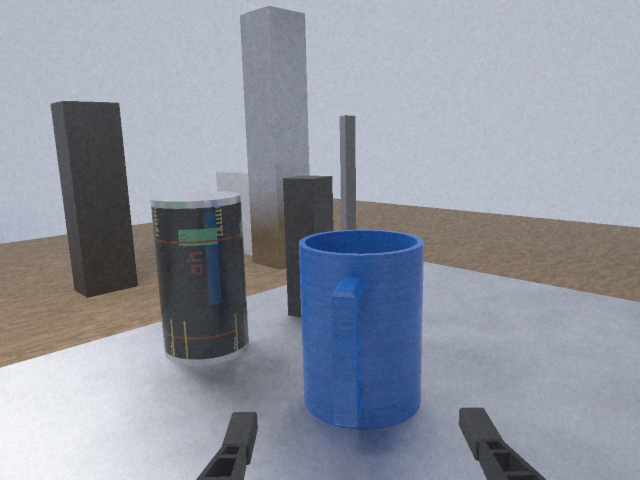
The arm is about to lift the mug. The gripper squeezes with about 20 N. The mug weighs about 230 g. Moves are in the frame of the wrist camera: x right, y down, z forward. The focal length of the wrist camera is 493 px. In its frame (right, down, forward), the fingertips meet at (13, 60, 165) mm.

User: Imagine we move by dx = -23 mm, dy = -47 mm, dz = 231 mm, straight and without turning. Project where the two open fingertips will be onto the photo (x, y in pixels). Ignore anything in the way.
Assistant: (265, 256) and (348, 254)

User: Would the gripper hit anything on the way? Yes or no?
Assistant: Yes
